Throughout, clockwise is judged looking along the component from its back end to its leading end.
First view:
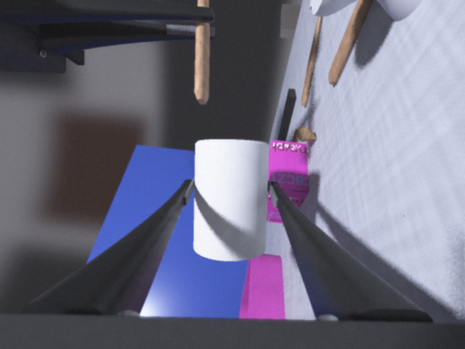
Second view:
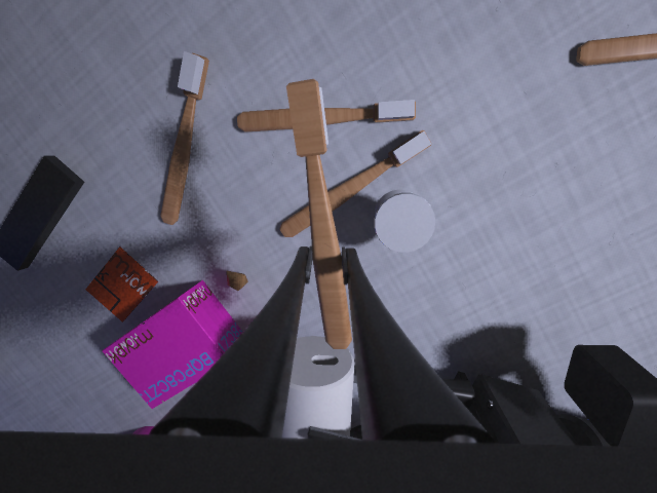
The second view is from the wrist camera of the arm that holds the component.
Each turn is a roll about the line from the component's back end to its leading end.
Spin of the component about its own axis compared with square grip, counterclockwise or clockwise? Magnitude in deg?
12° clockwise

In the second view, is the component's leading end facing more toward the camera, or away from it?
away
